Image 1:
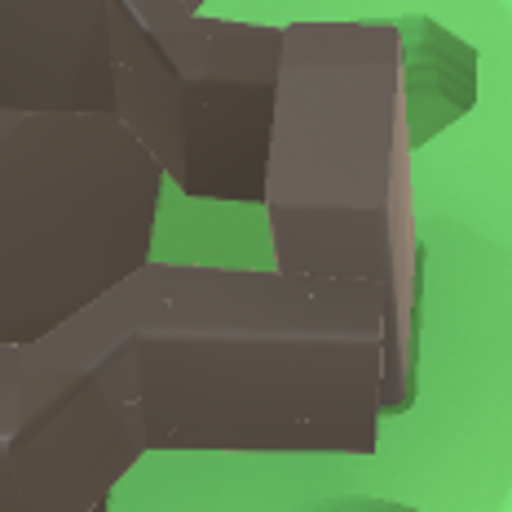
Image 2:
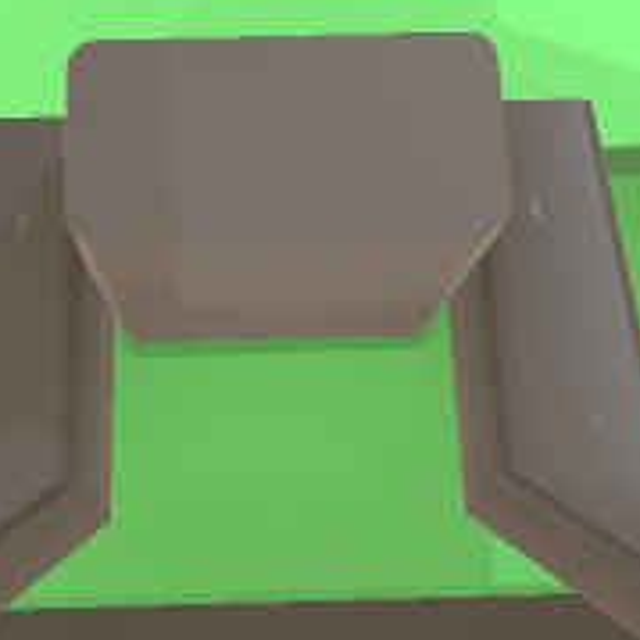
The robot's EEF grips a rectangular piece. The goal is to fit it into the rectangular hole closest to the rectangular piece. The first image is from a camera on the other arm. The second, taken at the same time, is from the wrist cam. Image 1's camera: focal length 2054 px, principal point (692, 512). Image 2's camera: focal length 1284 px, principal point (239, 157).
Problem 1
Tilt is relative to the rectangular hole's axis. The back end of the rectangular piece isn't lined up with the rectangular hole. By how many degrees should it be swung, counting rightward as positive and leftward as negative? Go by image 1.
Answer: -5.0°

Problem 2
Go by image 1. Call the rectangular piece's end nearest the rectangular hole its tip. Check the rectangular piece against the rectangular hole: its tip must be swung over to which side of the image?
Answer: Right

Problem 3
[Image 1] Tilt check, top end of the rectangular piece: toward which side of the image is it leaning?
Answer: Right

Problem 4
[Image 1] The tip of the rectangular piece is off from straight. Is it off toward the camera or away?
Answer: away
